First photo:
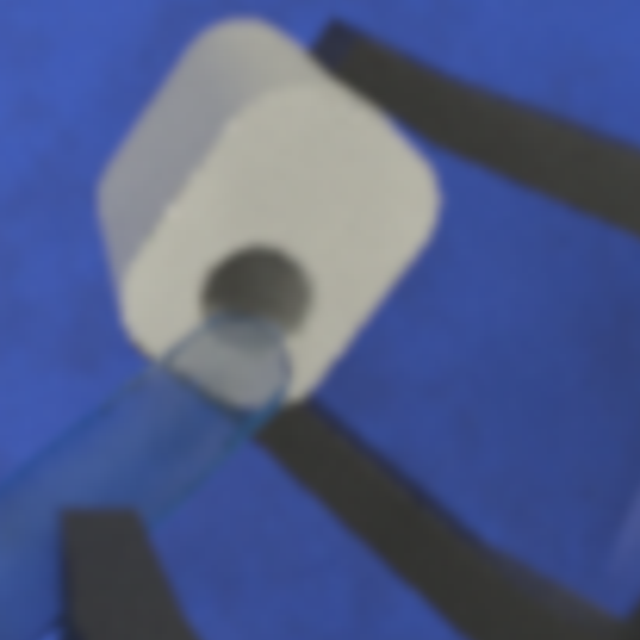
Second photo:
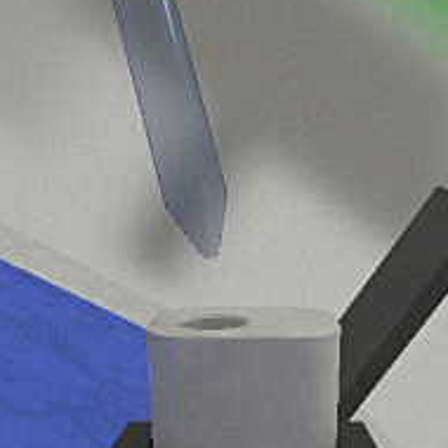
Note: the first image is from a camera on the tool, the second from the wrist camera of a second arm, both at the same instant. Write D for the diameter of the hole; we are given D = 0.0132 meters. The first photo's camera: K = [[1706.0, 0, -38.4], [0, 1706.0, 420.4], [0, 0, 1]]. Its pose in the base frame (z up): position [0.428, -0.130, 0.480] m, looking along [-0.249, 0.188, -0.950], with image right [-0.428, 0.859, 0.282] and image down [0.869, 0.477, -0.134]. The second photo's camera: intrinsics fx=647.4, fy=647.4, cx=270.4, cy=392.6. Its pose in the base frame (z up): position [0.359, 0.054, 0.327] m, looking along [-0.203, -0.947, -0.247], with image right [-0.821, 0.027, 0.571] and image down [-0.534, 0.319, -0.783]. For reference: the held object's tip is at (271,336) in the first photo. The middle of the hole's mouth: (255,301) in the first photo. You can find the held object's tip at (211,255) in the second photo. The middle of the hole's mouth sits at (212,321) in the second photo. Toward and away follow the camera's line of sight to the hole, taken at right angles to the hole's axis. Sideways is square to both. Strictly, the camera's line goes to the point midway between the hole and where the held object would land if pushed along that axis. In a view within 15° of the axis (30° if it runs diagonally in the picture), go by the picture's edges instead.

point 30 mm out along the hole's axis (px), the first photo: (298,396)
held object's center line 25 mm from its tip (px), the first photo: (186,412)
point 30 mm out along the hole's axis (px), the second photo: (207,156)
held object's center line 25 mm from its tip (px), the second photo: (178,132)
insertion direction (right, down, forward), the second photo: [0.00, 0.95, 0.32]
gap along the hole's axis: 13 mm
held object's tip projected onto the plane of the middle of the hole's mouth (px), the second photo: (212,321)
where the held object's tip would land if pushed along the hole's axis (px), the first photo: (255,300)
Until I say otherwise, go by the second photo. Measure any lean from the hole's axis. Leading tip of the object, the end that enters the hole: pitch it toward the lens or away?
Away
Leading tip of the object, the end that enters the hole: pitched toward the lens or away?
Toward the lens
